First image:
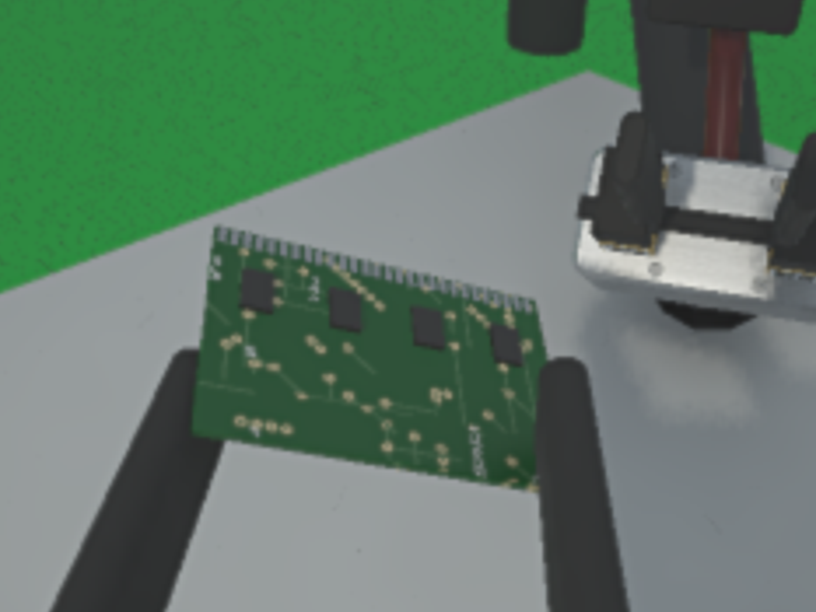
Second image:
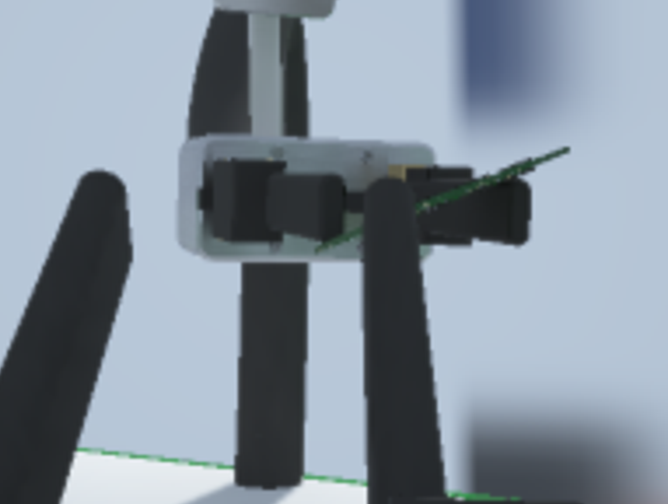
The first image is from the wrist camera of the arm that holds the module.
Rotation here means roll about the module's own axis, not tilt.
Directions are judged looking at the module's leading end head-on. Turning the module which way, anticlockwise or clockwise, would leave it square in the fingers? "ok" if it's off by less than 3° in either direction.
clockwise

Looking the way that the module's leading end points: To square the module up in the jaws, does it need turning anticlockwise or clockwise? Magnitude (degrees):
anticlockwise, 21.1°

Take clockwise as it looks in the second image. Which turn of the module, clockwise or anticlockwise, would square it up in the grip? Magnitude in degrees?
clockwise, 21.1°
